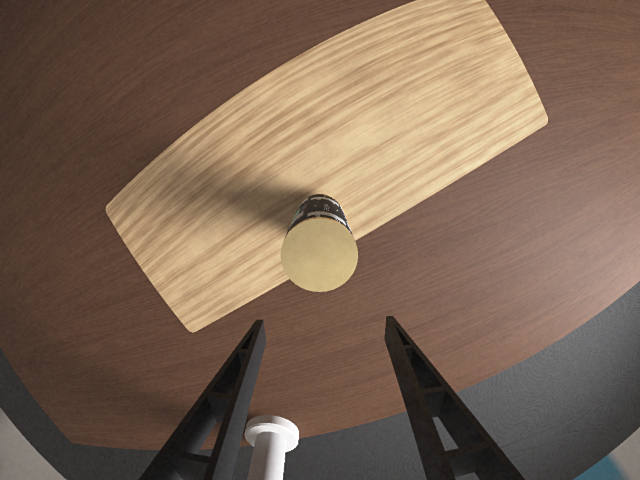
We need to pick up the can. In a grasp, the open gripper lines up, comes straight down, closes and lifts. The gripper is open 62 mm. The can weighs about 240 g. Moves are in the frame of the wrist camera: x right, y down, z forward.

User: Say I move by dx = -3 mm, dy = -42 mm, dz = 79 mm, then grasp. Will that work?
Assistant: Yes

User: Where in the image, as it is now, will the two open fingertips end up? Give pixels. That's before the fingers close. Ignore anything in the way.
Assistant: (279, 246) and (360, 244)
